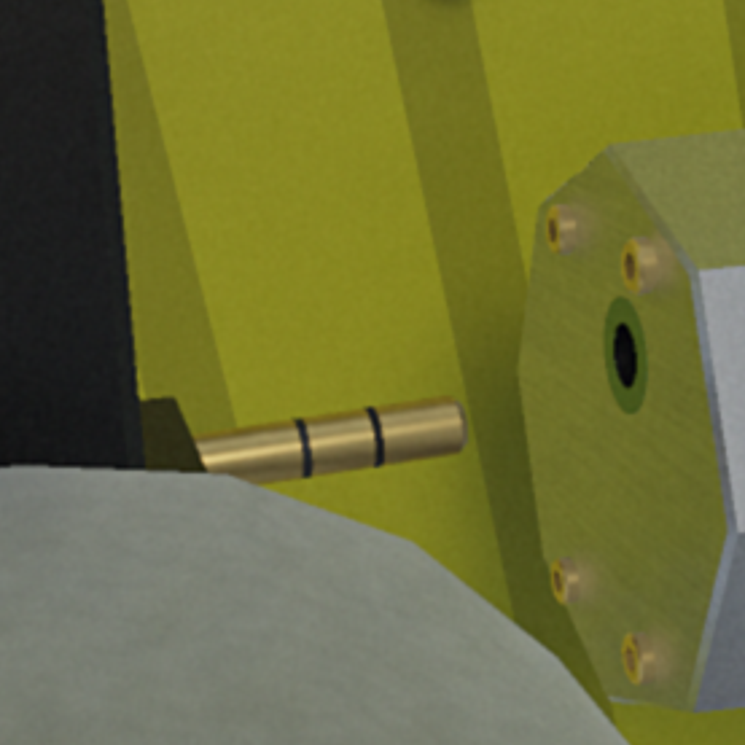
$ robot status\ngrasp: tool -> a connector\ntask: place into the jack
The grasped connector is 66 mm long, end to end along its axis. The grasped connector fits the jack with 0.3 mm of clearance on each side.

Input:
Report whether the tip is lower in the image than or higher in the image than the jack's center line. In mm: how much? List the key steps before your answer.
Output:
Tip at (461, 423), jack at (625, 355)
Gap along the axis ≈ 17.0 mm
Pushed straight in, it lands at (625, 405)
Its miss has a component of 49.6 px toward the bottom of the picture
Scale that way ≈ 9.67 px/mm
Offset = 49.6 / 9.67 = 5.1 mm
Answer: lower, 5.1 mm
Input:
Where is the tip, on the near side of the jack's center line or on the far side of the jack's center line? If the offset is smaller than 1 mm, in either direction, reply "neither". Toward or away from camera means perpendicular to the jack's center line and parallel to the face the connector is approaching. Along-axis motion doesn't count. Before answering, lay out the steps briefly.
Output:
Tip at (461, 423), jack at (625, 355)
Gap along the axis ≈ 17.0 mm
Pushed straight in, it lands at (625, 405)
Its miss has a component of 5.4 px to the far side
Scale that way ≈ 3.46 px/mm
Offset = 5.4 / 3.46 = 1.6 mm
Answer: far side
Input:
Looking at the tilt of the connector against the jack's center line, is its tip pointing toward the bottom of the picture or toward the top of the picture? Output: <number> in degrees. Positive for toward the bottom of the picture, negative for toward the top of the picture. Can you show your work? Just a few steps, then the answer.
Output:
Tip at (461, 423)
20 mm back along its center line: (272, 452)
If it were straight, that would be at (270, 444)
The difference has a component of 8.4 px toward the bottom of the picture
At about 9.61 px/mm, that's 8.4 / 9.61 = 0.9 mm
Its rear end leans asin(0.9 / 20) = 3° that way, so its tip points toward the top of the picture
Answer: -3
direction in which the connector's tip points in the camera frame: [0.99, -0.15, 0.01]
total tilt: 3°
